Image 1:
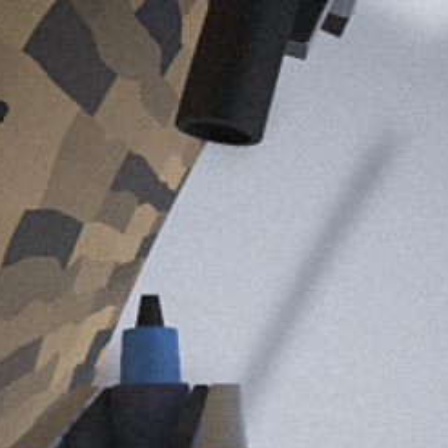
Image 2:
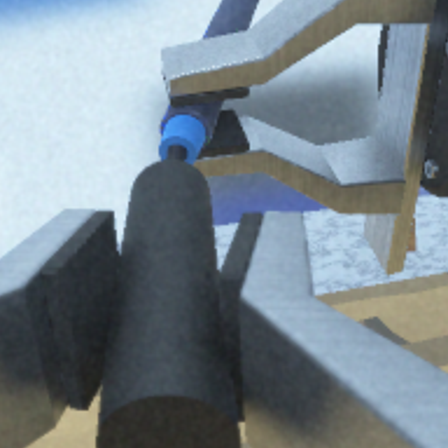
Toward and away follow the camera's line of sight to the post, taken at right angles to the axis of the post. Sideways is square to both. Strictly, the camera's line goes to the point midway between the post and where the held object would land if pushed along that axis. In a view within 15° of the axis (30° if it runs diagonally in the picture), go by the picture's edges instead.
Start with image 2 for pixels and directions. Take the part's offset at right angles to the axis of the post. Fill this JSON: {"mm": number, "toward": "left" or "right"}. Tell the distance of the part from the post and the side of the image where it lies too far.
{"mm": 1.5, "toward": "right"}

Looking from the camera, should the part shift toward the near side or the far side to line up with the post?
Far side

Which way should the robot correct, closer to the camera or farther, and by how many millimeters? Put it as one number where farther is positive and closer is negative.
+12.2 mm

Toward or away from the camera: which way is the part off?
Toward the camera

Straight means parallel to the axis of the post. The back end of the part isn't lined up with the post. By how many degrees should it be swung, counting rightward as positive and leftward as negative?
-7°

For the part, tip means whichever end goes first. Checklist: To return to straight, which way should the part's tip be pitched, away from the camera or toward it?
The tip should be pitched 17° toward the camera.

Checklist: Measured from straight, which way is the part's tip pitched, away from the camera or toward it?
The tip is pitched 17° away from the camera.

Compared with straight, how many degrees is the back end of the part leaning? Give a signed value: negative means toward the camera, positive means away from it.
-17°
